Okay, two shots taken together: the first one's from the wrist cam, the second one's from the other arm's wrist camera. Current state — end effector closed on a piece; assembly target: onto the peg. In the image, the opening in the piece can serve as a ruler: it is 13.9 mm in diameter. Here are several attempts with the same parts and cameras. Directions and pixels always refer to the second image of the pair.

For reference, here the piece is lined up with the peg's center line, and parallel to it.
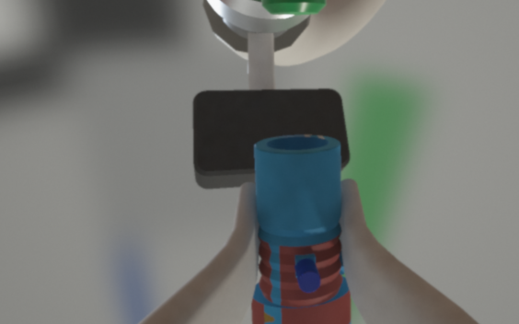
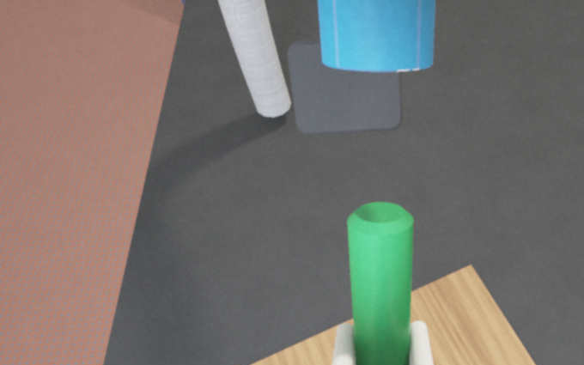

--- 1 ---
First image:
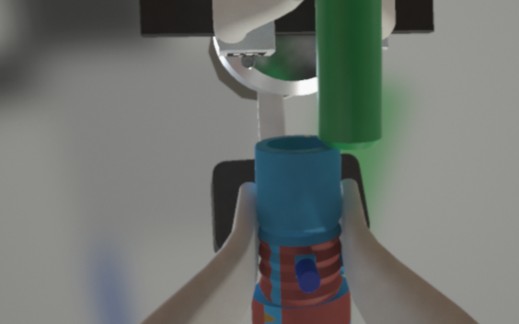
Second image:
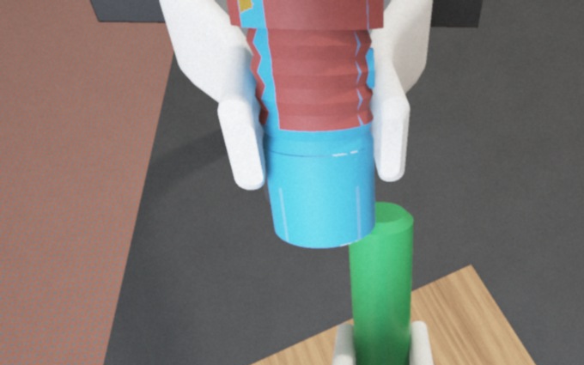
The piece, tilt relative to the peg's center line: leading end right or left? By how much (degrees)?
0 deg

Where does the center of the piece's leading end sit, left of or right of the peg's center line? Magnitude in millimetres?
11 mm left

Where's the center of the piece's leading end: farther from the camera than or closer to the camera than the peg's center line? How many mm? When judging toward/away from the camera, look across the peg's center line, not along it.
5 mm closer

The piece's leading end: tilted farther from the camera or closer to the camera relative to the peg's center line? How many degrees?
0 deg
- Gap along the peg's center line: 0 mm

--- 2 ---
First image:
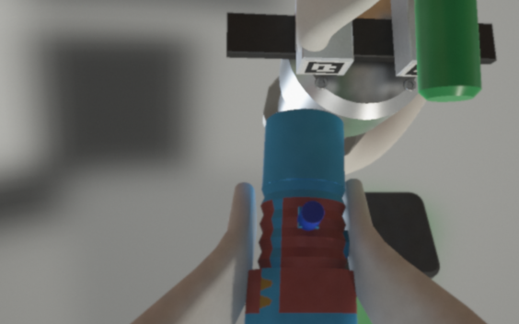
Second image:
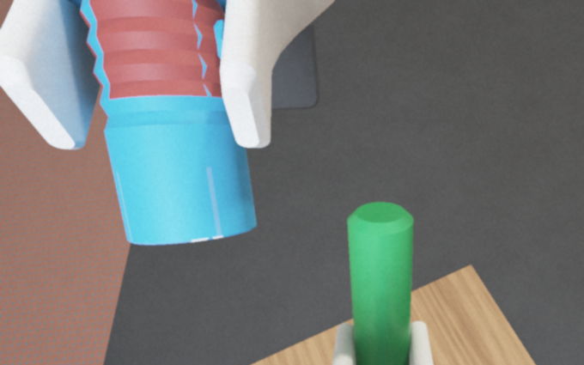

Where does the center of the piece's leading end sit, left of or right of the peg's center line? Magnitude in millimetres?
33 mm left

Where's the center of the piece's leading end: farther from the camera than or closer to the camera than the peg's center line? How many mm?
10 mm closer

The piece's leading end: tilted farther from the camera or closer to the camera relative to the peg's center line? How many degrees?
18 deg closer
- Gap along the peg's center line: 4 mm

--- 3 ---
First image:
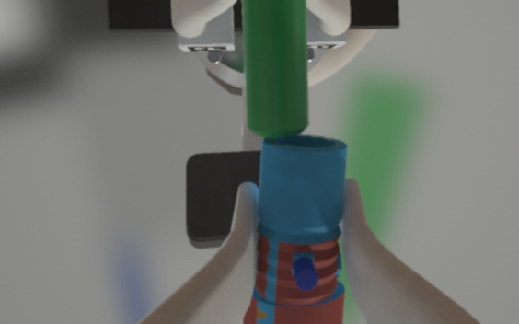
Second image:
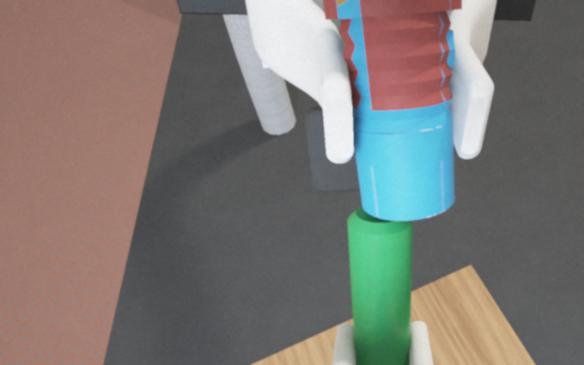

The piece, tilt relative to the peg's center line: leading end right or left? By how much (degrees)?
5 deg right

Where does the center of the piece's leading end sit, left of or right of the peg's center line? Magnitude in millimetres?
6 mm right

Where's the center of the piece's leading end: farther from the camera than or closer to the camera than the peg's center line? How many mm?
1 mm farther

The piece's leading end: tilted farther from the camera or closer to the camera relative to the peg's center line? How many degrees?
1 deg closer
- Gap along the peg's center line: 2 mm

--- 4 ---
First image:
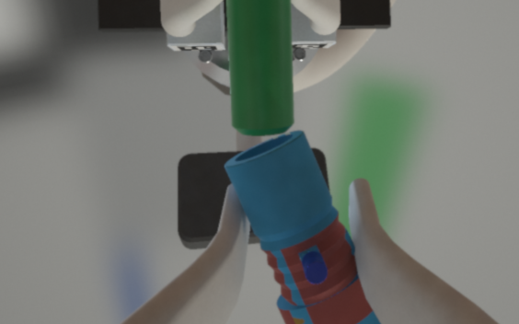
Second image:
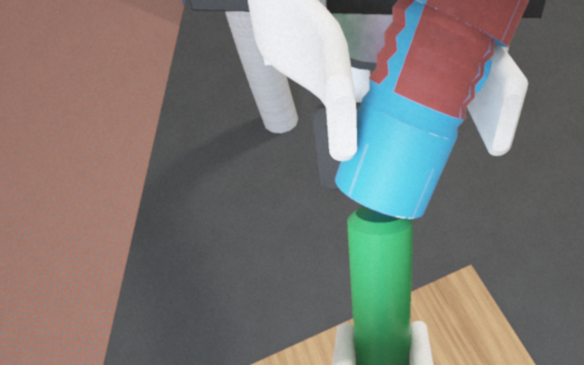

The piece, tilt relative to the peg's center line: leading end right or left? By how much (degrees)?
21 deg left

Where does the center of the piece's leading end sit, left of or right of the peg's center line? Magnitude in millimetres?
0 mm

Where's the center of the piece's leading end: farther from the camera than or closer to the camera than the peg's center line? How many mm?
0 mm

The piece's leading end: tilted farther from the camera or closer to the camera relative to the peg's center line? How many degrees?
4 deg closer
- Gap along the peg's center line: 4 mm

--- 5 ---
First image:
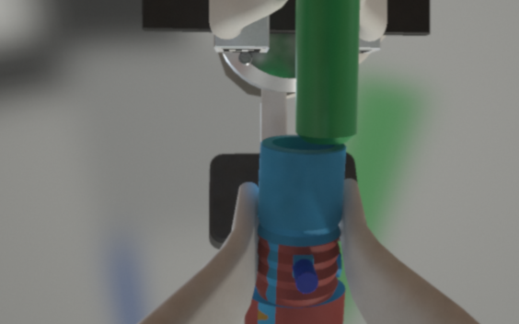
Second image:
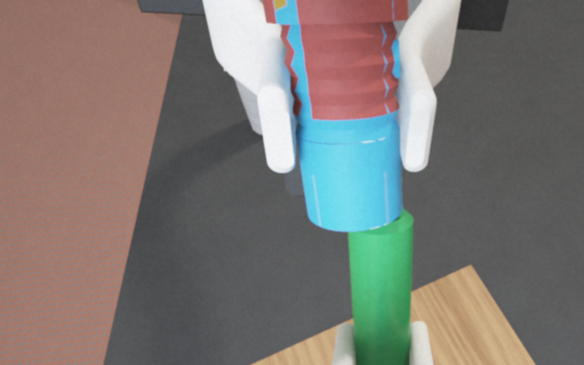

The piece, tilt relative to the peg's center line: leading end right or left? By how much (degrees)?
2 deg right

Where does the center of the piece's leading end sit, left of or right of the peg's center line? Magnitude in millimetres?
5 mm left

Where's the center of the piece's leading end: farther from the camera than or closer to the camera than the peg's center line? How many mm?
1 mm closer

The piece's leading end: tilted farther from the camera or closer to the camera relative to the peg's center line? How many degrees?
0 deg
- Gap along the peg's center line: 1 mm
